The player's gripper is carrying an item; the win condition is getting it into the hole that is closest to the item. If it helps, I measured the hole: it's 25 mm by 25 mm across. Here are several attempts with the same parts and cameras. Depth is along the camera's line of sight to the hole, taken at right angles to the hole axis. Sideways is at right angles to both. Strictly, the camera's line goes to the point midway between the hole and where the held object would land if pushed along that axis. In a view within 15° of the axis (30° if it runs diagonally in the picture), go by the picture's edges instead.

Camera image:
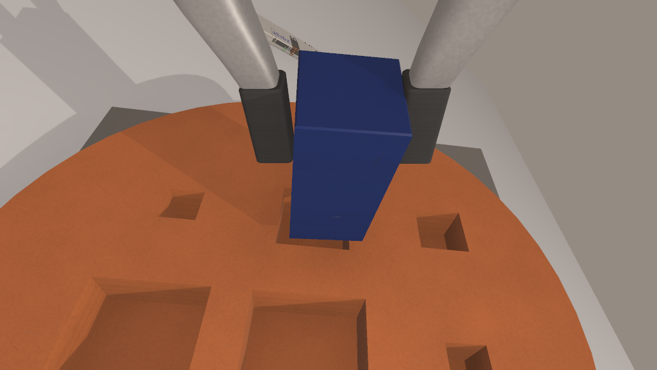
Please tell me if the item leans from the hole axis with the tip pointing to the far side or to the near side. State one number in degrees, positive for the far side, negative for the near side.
9
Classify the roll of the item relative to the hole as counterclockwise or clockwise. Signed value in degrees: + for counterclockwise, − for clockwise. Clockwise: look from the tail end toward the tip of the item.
3
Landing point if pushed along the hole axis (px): (324, 217)
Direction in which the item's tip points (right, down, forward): [-0.11, 0.53, 0.84]
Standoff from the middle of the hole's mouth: 6 mm

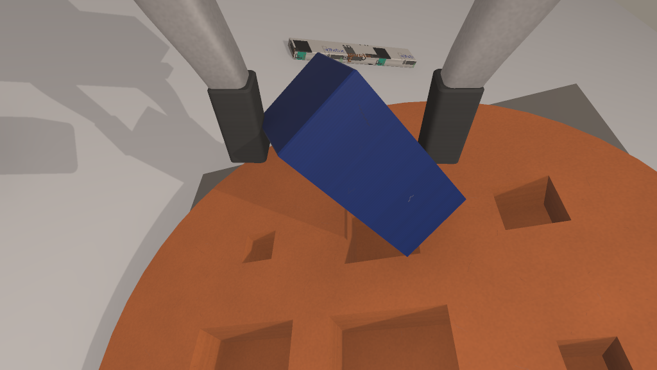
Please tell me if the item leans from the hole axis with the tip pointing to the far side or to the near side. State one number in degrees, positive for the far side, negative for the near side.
-4
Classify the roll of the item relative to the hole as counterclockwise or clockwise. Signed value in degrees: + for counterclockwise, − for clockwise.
29
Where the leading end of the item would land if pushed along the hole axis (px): (417, 218)
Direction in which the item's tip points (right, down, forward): [0.64, 0.51, 0.57]
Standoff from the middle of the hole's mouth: 6 mm

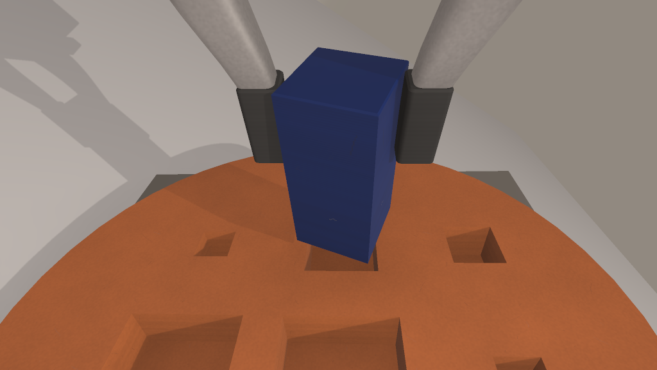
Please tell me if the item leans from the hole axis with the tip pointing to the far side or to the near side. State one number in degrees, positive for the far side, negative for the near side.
8
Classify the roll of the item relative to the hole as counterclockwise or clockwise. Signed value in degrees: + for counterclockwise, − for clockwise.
-21
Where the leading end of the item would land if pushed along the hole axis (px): (345, 248)
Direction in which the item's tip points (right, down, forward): [0.04, 0.69, 0.72]
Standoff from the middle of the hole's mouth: 12 mm

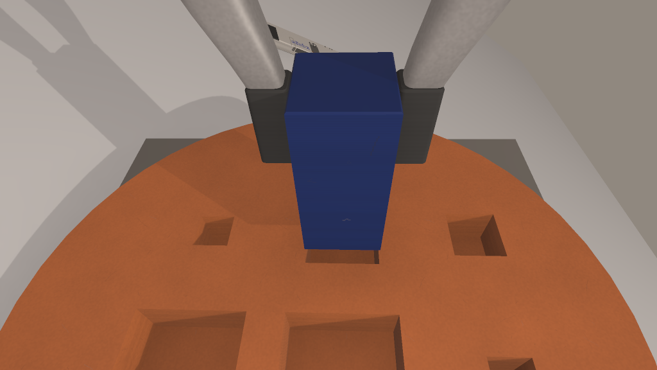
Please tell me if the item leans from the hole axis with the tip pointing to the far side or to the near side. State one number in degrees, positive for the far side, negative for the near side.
0
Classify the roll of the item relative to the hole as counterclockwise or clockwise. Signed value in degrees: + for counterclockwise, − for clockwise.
0
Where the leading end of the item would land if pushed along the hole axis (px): (342, 232)
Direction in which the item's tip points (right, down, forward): [0.03, 0.65, 0.76]
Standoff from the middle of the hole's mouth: 8 mm

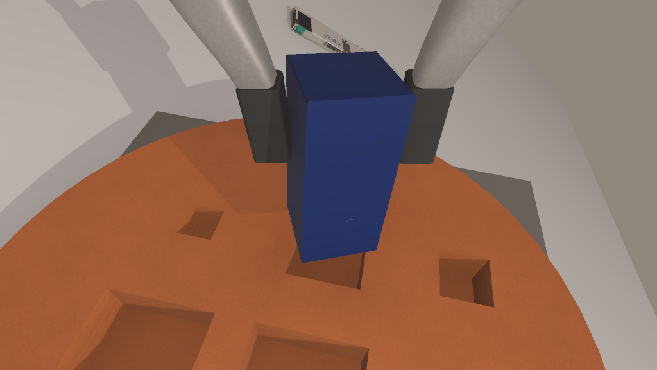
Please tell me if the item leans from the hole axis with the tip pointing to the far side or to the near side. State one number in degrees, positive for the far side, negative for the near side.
-8
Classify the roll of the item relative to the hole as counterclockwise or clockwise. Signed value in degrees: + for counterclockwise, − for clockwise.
25
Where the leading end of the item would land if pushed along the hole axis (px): (328, 240)
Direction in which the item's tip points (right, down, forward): [-0.07, 0.73, 0.67]
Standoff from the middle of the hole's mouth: 8 mm

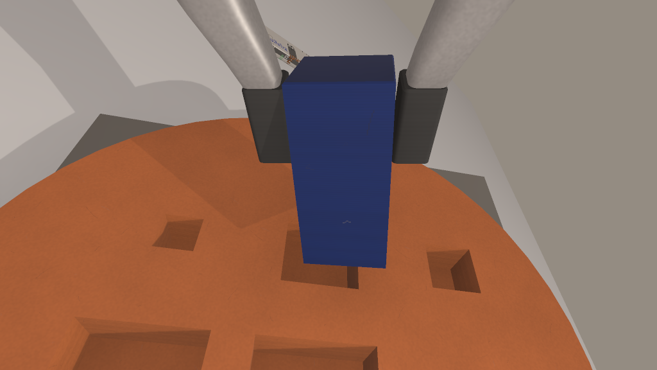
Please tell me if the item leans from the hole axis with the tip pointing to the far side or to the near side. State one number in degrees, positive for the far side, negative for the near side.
-11
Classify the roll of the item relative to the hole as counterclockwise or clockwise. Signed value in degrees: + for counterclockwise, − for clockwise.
-7
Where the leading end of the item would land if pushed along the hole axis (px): (341, 253)
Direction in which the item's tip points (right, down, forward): [0.05, 0.84, 0.55]
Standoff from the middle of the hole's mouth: 9 mm

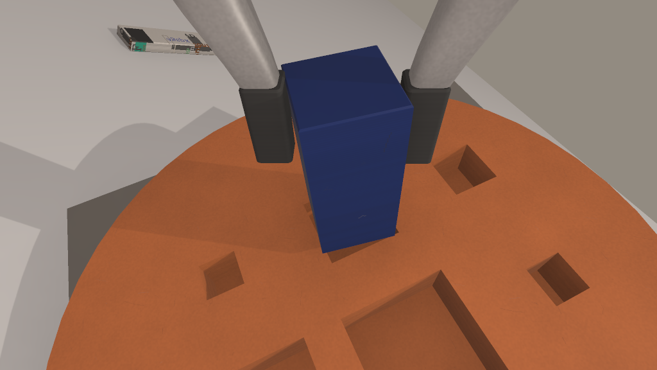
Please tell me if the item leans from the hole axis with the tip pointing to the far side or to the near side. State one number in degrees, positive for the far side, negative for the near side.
-3
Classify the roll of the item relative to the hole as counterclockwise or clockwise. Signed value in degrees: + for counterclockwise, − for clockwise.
-11
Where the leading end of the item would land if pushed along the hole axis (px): (349, 217)
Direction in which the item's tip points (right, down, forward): [0.08, 0.60, 0.80]
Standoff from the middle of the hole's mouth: 2 mm

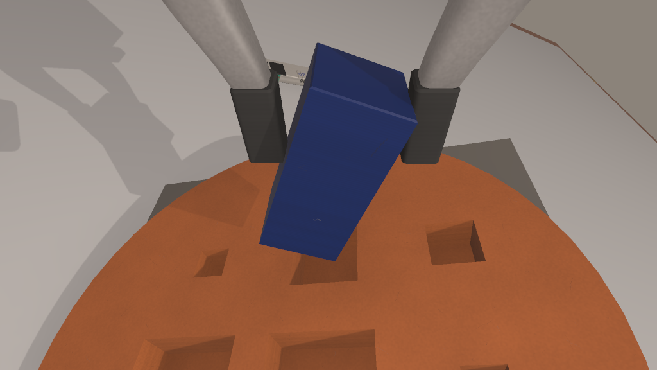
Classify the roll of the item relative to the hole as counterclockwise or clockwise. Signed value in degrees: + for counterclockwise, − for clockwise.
0
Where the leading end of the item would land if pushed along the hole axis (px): (316, 258)
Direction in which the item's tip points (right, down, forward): [-0.32, 0.69, 0.65]
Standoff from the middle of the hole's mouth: 22 mm
